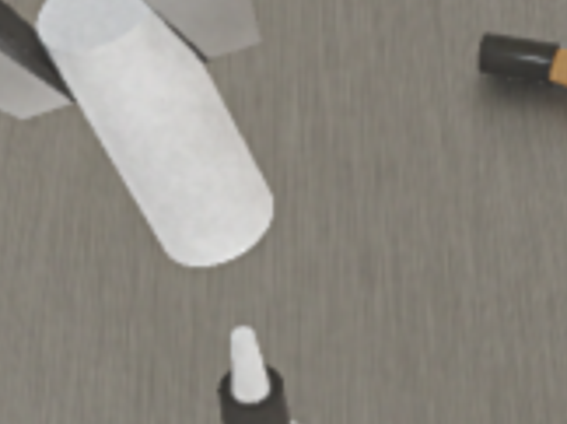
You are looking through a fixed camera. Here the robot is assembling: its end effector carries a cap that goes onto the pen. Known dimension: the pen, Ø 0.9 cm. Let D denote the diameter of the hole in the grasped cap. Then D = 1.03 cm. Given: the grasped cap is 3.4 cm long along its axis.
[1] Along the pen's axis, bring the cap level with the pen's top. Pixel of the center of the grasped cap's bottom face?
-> (238, 352)

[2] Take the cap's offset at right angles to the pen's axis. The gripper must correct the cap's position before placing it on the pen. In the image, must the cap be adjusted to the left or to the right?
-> To the right

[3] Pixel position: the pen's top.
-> (242, 335)

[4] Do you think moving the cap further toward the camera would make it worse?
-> Yes

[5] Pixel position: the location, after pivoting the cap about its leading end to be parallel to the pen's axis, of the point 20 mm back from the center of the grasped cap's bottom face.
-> (198, 89)

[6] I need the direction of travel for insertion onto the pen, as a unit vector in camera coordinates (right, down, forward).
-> [0.01, 0.72, 0.69]

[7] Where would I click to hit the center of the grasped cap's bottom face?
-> (218, 222)

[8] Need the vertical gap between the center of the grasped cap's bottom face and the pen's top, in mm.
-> 21.9

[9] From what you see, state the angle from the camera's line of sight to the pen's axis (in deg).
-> 42

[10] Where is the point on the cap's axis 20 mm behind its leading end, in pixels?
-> (149, 98)

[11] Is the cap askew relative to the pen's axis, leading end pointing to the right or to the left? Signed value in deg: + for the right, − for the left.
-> 15
